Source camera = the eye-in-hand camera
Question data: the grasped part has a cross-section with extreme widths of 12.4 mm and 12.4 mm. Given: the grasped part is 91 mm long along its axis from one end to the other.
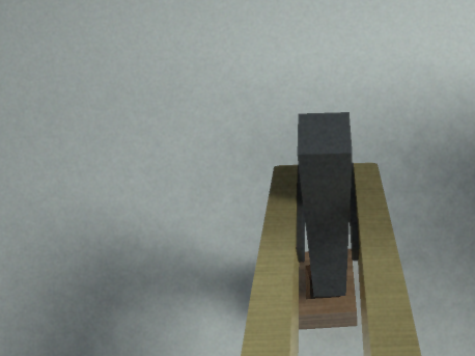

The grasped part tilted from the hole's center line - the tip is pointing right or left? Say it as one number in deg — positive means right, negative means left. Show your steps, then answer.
Tip at [329, 280]
50 mm back along its center line: [327, 218]
If it were straight, that would be at [319, 227]
The difference has a component of 9.9 px right
At about 3.29 px/mm, that's 9.9 / 3.29 = 3.0 mm
Its top leans asin(3.0 / 50) = 3° that way, so its tip points left
So: -3
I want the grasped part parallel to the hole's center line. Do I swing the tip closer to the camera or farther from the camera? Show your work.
If it were straight, the grasped part would be seen about 18° from end-on
It's seen about 21° from end-on
Its top leans 21 - 18 = 3° farther from the camera, so its tip points closer to the camera
So: Farther
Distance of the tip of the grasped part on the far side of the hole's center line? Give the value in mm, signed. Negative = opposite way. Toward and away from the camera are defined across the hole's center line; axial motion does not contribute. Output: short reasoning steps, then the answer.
Tip at [329, 280], hole at [322, 280]
Gap along the axis ≈ 8.8 mm
Pushed straight in, it lands at [330, 287]
Its miss has a component of 8.3 px closer to the camera
Scale that way ≈ 2.44 px/mm
Offset = 8.3 / 2.44 = 3.4 mm
So: -3.4
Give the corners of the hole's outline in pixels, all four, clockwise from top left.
[305, 265], [338, 262], [340, 296], [306, 299]
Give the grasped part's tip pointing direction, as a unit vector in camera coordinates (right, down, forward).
[0.03, 0.63, 0.78]
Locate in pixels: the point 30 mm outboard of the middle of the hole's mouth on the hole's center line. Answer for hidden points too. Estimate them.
[316, 254]
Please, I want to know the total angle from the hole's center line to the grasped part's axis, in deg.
4
